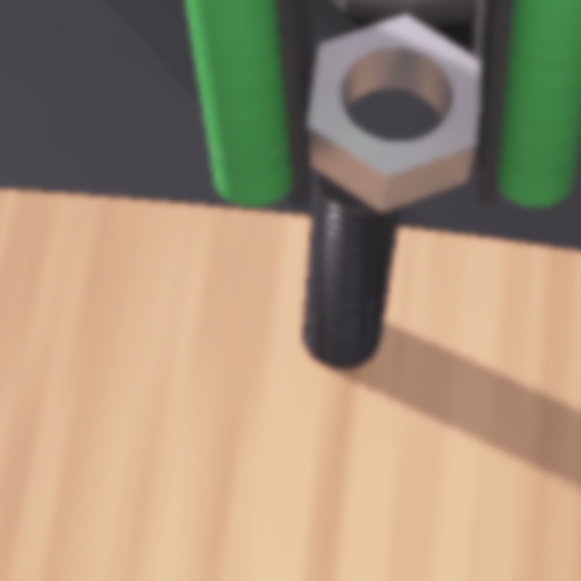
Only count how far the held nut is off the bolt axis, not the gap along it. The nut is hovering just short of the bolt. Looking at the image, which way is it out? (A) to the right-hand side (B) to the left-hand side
A

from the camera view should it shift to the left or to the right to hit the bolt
to the left

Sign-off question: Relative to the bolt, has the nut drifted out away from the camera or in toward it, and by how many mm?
Out away from the camera, 1.3 mm

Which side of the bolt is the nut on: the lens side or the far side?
the far side

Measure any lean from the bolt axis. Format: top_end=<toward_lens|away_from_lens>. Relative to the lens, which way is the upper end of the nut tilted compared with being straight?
top_end=toward_lens
